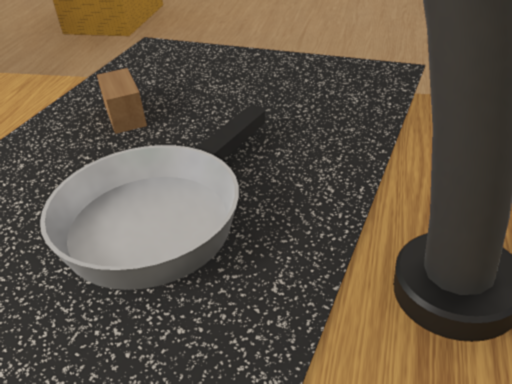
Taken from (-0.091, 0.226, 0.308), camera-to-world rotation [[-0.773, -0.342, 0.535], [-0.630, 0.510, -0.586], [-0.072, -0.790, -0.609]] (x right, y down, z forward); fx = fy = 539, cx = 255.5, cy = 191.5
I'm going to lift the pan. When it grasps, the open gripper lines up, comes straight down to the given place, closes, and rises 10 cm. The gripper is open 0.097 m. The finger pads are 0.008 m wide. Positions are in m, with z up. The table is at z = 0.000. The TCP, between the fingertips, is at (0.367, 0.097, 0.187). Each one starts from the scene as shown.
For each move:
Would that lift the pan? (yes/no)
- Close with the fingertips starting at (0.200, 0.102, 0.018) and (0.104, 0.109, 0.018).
no
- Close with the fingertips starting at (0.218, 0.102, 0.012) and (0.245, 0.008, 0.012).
no
